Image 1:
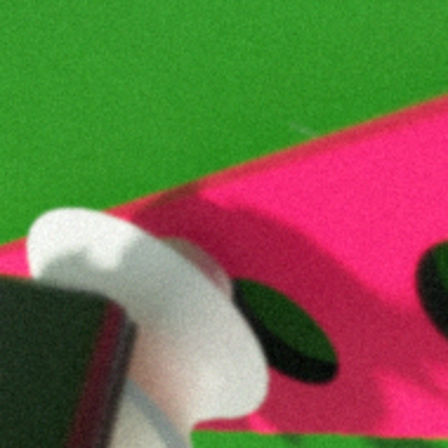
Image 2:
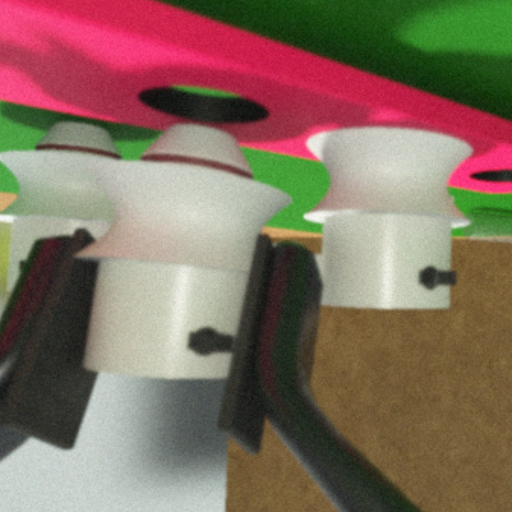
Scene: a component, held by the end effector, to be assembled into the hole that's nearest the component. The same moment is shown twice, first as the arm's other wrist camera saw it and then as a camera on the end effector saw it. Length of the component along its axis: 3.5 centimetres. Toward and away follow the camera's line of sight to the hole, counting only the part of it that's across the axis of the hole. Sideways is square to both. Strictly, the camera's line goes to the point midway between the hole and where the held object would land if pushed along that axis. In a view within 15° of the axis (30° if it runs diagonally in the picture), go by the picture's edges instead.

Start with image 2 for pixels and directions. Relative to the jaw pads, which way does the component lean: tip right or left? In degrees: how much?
right, 3°

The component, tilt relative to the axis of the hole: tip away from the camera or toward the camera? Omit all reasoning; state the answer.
away

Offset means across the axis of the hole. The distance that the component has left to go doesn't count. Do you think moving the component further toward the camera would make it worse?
No

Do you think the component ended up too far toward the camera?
No

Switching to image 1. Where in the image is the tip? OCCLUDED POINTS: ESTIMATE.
(193, 273)

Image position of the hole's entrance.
(277, 334)

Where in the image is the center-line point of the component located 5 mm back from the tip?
(166, 303)

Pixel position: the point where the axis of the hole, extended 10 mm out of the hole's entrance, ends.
(223, 396)

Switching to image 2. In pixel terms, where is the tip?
(203, 135)

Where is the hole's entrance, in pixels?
(206, 107)

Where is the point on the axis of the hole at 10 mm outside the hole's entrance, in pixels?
(202, 180)

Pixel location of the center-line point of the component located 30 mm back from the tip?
(176, 331)

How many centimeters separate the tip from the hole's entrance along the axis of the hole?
0.13 cm

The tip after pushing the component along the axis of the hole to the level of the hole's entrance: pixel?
(204, 126)

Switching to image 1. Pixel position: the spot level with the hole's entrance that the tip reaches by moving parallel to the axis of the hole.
(200, 265)
